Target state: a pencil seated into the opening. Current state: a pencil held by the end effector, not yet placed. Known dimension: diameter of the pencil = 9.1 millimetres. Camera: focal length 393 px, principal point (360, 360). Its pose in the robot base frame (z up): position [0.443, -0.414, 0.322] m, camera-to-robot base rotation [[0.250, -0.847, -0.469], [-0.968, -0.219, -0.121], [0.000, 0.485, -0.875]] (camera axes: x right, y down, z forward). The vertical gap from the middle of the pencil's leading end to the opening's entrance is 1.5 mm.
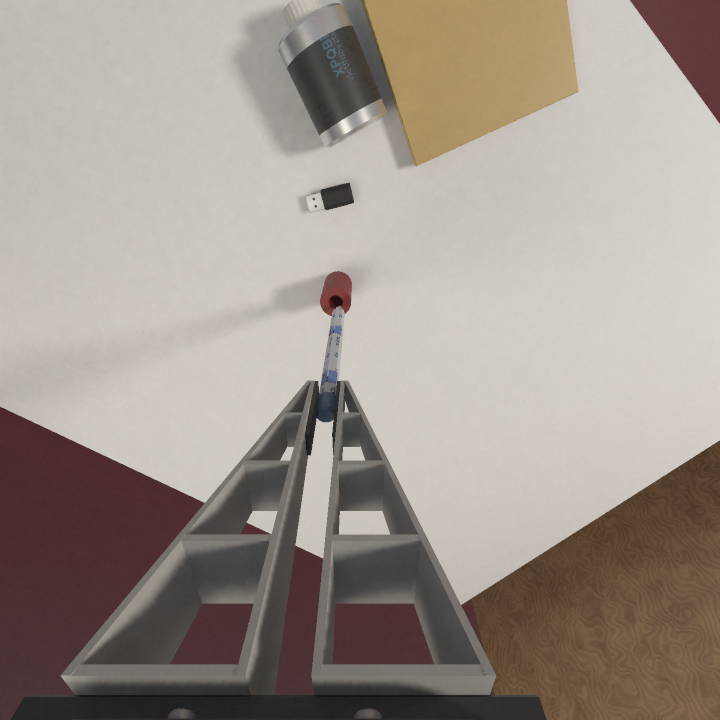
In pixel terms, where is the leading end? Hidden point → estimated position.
(339, 305)

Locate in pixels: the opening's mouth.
(335, 302)

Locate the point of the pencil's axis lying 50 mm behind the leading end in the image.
(335, 334)

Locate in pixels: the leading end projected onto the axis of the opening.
(335, 303)

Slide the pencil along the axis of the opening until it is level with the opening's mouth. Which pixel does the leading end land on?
(339, 305)

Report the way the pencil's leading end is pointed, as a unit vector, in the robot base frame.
[0.00, 0.00, -1.00]

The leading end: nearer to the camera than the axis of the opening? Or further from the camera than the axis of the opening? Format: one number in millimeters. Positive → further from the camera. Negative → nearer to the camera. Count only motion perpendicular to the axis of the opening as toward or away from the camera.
+2

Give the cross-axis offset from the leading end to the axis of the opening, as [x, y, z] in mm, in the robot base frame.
[1.3, 3.4, 0.0]

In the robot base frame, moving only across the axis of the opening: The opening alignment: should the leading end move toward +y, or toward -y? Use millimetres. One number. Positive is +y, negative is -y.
+3

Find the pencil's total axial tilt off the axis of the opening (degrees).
0 deg
